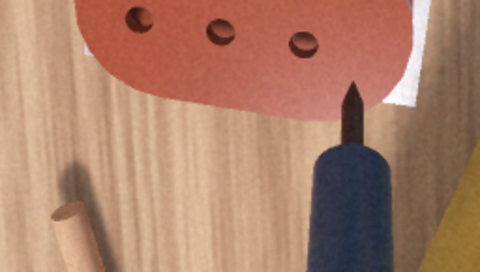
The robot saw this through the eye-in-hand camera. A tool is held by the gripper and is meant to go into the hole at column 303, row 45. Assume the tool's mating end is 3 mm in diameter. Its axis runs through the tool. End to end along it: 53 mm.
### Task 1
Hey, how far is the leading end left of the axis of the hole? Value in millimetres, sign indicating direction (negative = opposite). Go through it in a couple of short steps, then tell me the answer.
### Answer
Leading end at (353, 82), hole at (303, 45)
Gap along the axis ≈ 9.2 mm
Pushed straight in, it lands at (357, 49)
Its miss has a component of 53.9 px right
Scale that way ≈ 6.83 px/mm
Offset = 53.9 / 6.83 = 7.9 mm
Answer: -7.9
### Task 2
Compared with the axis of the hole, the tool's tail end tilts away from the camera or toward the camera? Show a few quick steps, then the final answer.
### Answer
If it were straight, the tool would be seen about 31° from end-on
It's seen about 40° from end-on
Its tail end leans 40 - 31 = 9° away from the camera, so its leading end points toward the camera
Answer: away
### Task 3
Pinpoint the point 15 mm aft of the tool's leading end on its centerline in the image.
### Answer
(351, 165)
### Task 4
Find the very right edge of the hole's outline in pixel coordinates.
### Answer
(318, 48)
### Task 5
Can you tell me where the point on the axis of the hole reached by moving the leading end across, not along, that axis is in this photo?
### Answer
(295, 77)
